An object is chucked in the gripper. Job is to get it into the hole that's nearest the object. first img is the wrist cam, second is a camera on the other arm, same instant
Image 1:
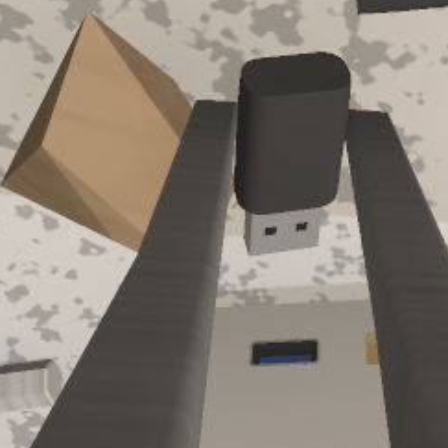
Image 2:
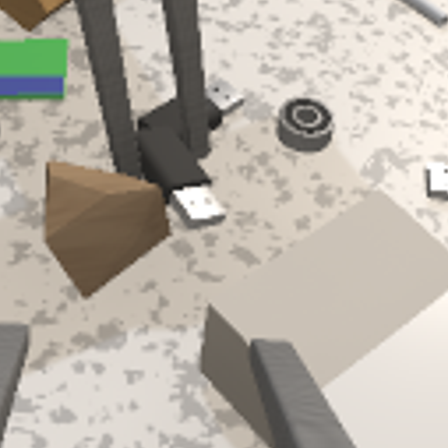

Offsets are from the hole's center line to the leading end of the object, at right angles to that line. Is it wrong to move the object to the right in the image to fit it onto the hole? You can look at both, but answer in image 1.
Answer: Yes
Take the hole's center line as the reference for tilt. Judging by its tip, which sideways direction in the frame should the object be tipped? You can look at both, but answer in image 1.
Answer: Right
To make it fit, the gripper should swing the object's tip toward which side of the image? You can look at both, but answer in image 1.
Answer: Right
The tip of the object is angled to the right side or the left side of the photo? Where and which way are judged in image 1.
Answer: It is angled to the left side.
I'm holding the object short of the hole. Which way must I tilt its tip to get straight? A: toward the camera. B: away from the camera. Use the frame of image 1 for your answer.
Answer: A
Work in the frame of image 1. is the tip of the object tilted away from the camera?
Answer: yes
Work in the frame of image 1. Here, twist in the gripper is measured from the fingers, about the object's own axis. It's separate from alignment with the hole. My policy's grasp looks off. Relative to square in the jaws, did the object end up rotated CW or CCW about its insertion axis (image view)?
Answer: CCW
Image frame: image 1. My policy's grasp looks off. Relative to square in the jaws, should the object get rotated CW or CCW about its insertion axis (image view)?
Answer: CW
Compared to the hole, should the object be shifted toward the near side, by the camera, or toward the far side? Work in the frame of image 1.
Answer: Toward the far side, 0.9 mm.
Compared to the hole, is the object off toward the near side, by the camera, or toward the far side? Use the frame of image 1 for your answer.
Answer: Toward the near side, 0.9 mm.
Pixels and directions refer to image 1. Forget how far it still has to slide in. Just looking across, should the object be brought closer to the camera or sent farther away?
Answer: farther away
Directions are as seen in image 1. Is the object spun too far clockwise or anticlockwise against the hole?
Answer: anticlockwise
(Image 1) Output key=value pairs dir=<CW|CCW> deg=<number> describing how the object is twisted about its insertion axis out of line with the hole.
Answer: dir=CCW deg=15
